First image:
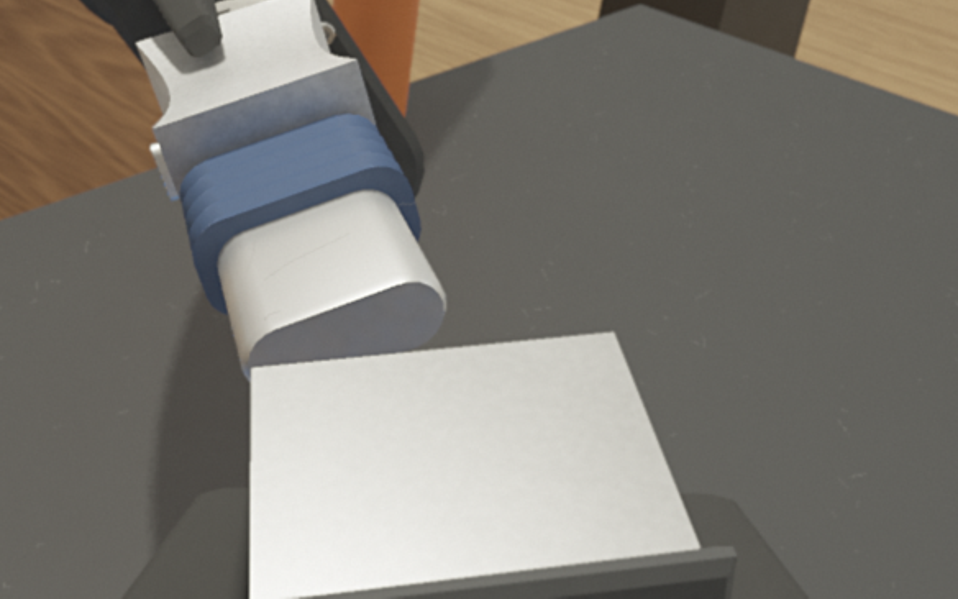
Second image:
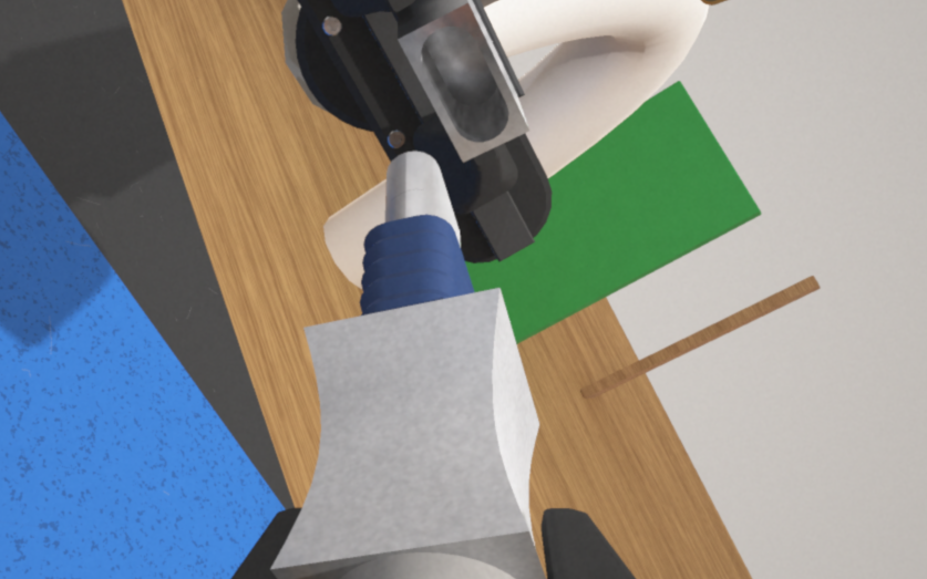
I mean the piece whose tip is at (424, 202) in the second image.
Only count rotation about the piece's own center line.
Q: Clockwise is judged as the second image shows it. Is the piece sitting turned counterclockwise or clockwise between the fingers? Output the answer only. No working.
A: Counterclockwise
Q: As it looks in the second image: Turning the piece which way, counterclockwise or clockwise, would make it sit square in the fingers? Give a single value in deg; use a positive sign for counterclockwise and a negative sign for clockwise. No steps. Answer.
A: -16
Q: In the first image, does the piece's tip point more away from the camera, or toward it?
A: Toward
